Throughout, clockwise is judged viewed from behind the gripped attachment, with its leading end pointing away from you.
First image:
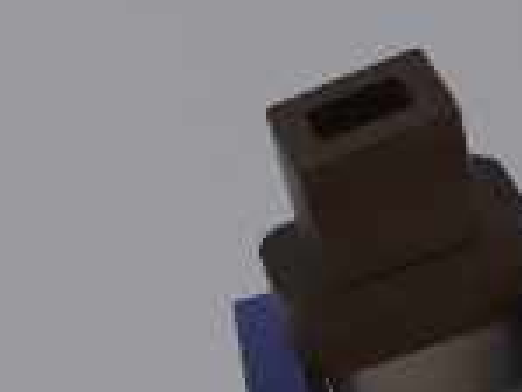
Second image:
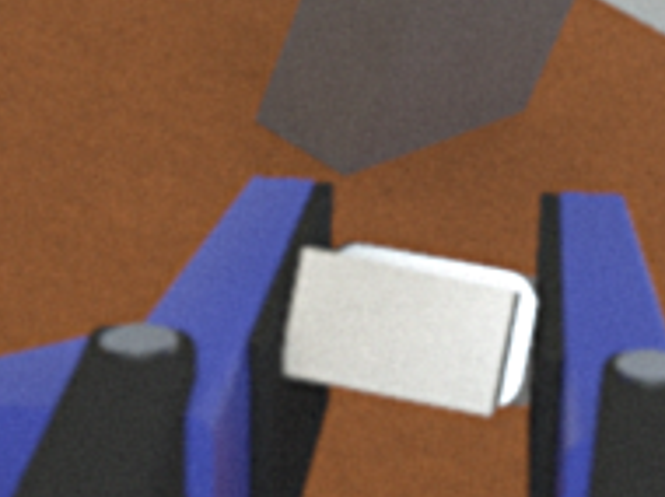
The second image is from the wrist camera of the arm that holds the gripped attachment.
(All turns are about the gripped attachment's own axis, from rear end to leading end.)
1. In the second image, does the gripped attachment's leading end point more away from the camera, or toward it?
Away
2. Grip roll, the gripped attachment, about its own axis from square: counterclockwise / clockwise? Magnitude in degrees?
Clockwise, 8 degrees
